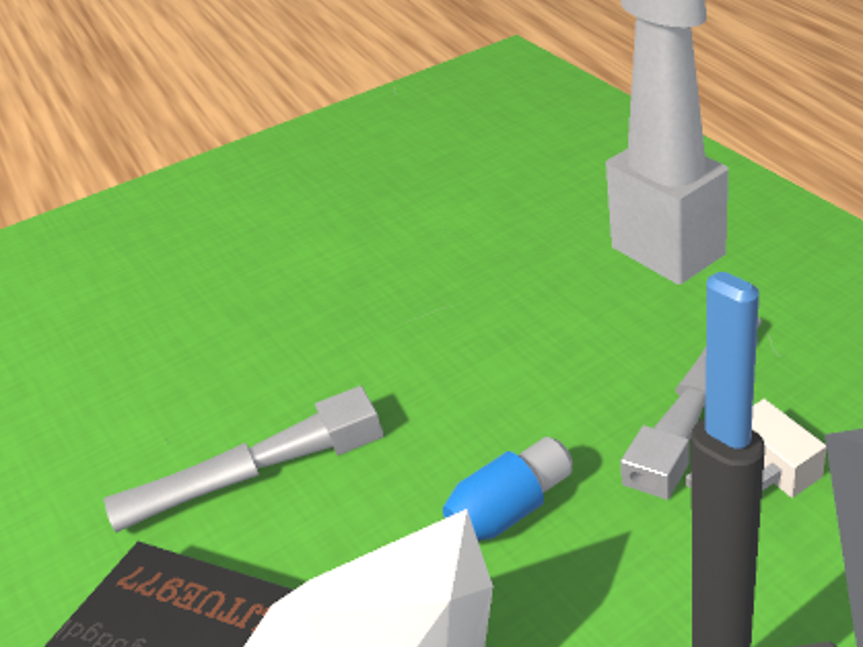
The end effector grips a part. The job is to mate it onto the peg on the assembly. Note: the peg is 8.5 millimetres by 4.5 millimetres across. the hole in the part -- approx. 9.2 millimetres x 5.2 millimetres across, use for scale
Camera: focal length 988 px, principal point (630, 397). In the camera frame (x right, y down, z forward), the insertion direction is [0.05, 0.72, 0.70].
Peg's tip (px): (732, 281)
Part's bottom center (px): (668, 250)
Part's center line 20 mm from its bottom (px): (665, 133)
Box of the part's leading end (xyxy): [609, 217, 728, 287]
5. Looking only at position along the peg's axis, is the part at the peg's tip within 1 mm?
Yes
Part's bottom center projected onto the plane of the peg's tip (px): (668, 251)
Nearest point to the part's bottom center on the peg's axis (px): (733, 279)
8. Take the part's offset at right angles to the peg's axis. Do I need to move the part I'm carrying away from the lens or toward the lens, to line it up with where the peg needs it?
I need to move it toward the lens.
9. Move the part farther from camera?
No
